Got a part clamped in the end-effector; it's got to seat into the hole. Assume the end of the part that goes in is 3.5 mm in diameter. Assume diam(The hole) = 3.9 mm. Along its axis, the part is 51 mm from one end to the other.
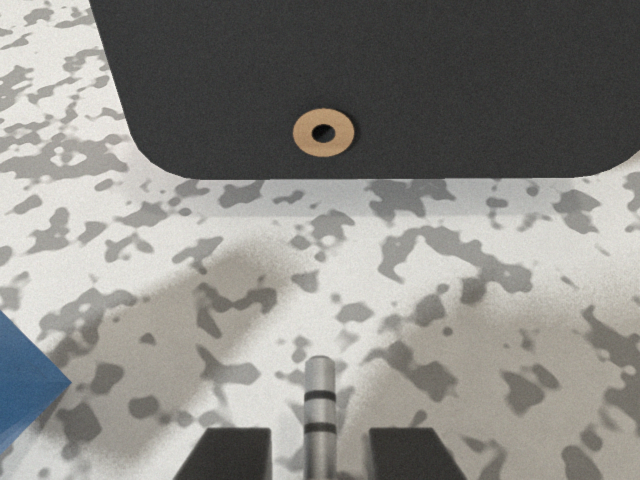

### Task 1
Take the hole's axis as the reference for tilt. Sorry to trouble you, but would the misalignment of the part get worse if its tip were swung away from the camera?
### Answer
No
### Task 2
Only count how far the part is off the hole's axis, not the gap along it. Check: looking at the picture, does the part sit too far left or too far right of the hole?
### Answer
Too far left
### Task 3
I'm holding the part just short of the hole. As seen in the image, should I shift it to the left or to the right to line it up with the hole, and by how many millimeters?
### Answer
To the right, 0.9 mm
